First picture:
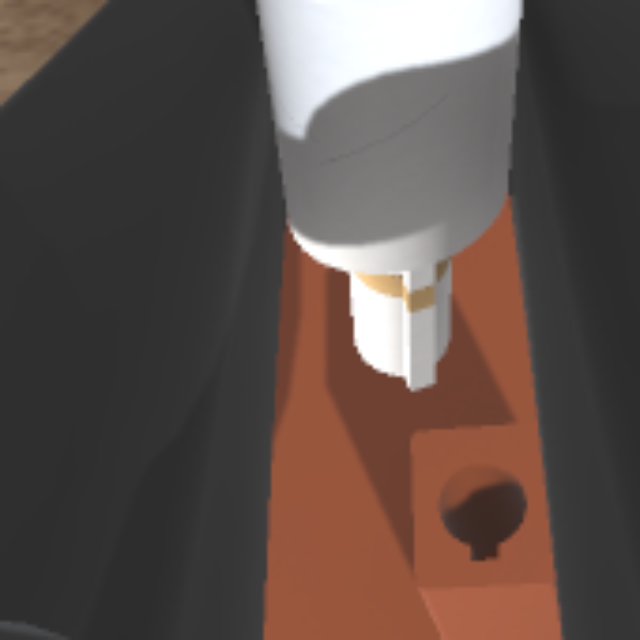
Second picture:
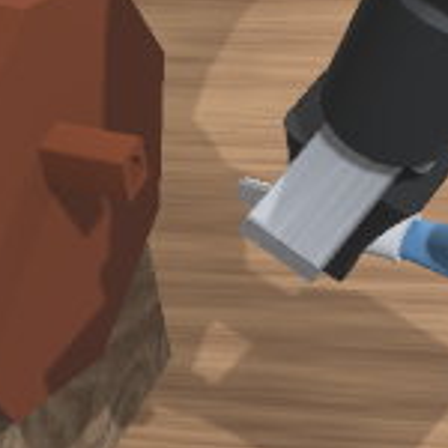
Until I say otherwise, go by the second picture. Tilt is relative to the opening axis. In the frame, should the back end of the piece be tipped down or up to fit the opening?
up
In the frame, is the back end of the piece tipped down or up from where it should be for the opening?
down
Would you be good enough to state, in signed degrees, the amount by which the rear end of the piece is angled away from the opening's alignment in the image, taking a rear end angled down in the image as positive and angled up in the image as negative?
+4°
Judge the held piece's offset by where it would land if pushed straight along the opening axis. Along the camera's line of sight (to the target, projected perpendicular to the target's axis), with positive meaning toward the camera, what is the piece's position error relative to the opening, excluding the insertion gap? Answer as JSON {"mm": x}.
{"mm": -2.0}
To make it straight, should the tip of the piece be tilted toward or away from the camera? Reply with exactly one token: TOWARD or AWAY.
TOWARD
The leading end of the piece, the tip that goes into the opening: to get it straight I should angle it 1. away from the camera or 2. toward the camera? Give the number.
2
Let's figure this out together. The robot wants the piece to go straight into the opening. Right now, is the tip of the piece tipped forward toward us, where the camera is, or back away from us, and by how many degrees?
Back away from us, 7 degrees.
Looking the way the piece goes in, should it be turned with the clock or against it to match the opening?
With it
